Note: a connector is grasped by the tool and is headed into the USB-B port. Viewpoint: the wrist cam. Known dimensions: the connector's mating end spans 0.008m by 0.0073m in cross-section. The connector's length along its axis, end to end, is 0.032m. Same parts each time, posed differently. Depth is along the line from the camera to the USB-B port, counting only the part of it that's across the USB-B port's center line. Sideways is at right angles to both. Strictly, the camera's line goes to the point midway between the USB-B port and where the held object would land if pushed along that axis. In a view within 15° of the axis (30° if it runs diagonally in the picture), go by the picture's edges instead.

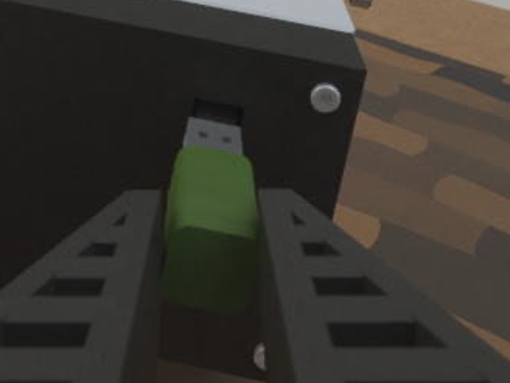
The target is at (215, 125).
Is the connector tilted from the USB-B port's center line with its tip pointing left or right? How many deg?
4° left
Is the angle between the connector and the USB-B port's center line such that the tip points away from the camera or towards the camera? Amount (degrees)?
0°
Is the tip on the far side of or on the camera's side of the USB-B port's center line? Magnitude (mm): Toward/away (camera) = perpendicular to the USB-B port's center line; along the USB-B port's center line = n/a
1 mm to the far side

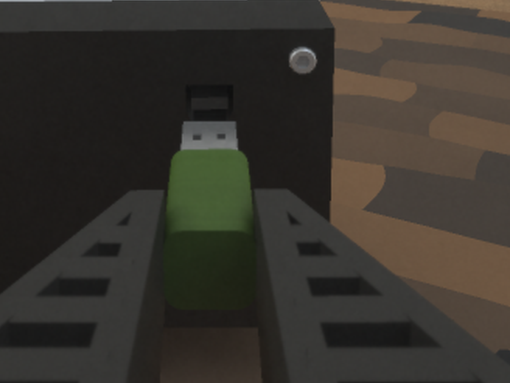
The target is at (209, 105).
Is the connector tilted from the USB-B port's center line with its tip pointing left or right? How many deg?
0°
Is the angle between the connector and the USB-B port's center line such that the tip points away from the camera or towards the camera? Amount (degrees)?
0°
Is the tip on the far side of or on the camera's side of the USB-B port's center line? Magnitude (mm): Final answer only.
0 mm

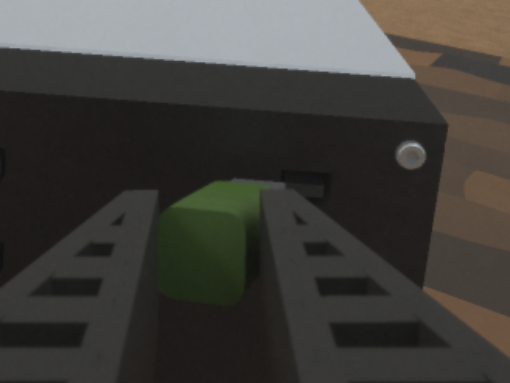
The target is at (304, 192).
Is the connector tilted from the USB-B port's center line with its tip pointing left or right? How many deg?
12° right
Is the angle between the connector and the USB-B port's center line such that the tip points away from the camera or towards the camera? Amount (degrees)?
22° away
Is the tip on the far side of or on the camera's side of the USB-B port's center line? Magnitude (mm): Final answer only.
3 mm to the camera's side

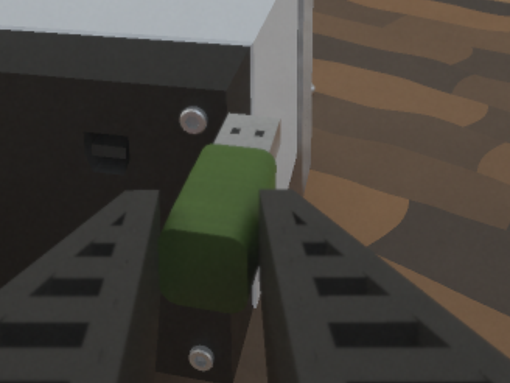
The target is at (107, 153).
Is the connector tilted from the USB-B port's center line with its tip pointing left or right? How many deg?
0°
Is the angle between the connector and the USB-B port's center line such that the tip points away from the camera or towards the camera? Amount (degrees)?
0°
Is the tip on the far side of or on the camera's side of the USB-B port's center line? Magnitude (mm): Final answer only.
21 mm to the camera's side

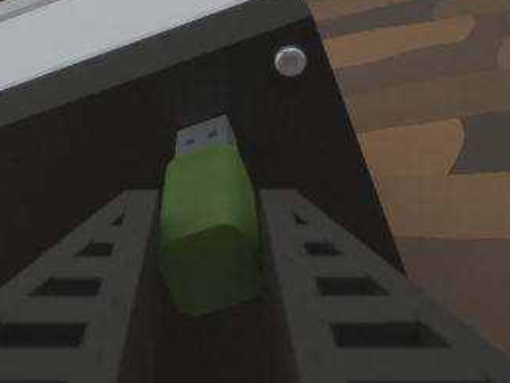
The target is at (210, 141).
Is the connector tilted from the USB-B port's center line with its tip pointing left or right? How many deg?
0°
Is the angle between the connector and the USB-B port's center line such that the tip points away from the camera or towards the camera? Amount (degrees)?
0°
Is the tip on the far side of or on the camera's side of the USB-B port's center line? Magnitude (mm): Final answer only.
0 mm

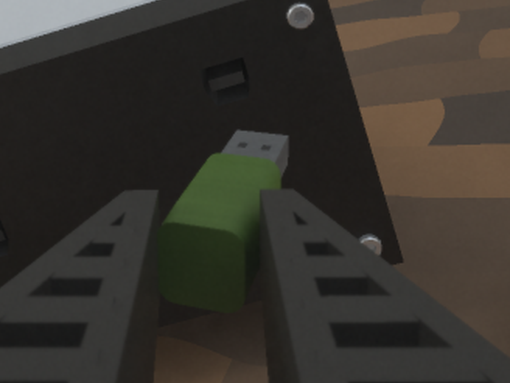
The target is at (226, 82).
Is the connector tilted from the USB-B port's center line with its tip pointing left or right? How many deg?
16° right
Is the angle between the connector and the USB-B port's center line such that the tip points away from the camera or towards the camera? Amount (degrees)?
5° away
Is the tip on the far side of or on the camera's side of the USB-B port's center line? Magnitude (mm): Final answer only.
4 mm to the far side

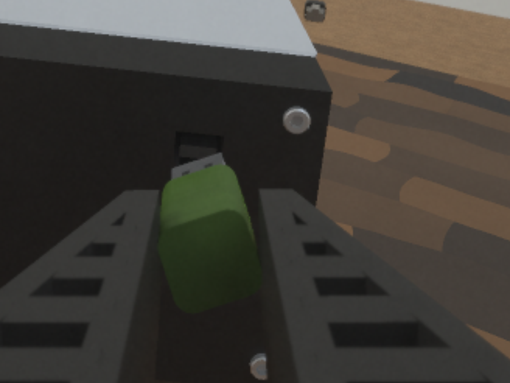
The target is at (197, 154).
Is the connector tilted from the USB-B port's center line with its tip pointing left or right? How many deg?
1° left
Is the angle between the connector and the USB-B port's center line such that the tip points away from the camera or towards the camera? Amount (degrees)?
11° away
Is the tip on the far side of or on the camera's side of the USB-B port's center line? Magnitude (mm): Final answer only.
1 mm to the camera's side

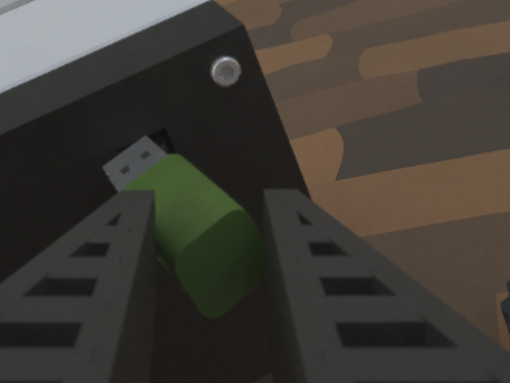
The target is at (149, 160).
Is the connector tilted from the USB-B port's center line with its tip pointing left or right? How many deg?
11° left
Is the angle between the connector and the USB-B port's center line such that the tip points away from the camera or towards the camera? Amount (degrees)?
0°
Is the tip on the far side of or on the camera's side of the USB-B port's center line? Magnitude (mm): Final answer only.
0 mm
